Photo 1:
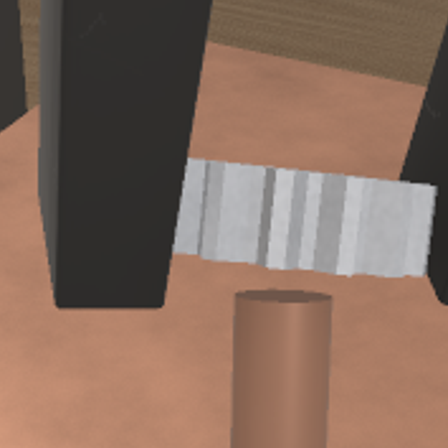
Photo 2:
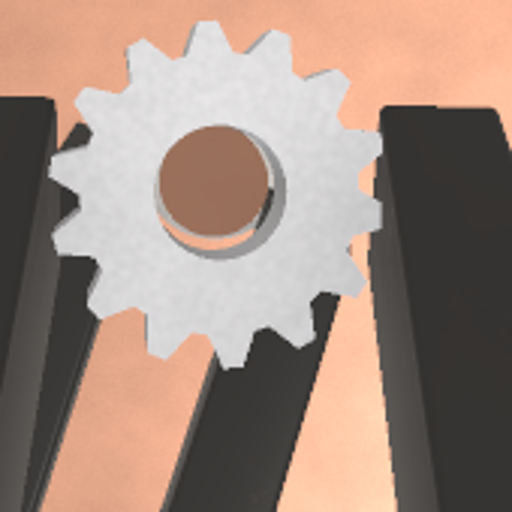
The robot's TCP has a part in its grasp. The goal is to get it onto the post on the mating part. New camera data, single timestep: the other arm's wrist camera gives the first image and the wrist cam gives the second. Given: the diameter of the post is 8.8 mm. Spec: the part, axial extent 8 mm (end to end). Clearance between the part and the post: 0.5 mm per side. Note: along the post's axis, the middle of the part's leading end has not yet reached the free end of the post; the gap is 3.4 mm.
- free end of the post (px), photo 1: [283, 295]
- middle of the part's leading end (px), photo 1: [284, 257]
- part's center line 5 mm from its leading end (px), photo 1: [290, 200]
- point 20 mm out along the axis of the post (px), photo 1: [290, 62]
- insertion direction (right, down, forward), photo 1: [-0.03, 0.98, 0.21]
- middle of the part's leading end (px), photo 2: [212, 186]
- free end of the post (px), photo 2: [213, 181]
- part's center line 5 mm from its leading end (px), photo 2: [217, 190]
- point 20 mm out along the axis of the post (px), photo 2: [212, 197]
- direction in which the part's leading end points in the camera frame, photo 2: [-0.07, 0.11, 0.99]
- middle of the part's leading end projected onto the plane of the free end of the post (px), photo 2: [212, 183]
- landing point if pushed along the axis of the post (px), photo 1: [283, 296]
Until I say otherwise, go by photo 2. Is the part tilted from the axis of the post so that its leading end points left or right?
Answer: left
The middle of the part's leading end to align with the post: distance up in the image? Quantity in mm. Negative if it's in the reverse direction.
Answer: 0.2
